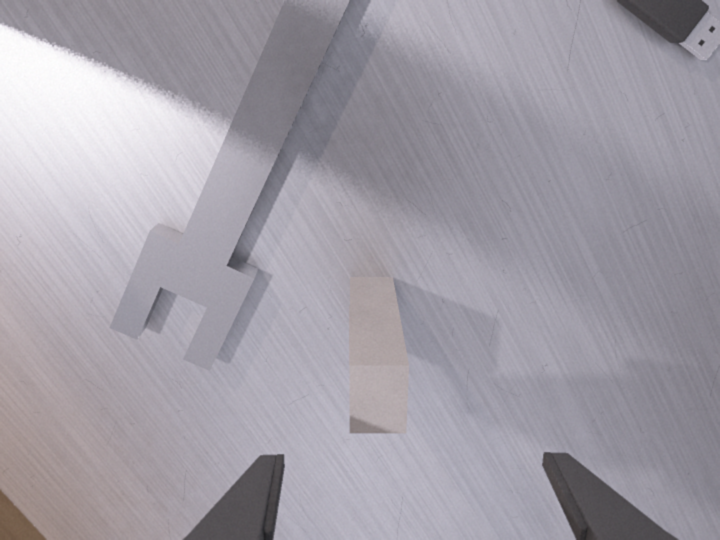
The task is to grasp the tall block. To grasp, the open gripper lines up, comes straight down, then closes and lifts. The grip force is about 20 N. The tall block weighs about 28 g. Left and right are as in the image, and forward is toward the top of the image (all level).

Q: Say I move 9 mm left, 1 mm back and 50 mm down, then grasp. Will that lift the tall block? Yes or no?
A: Yes

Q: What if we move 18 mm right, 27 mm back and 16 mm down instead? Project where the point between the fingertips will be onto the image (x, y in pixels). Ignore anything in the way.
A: (468, 502)

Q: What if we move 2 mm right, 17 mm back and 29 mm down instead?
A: (410, 447)
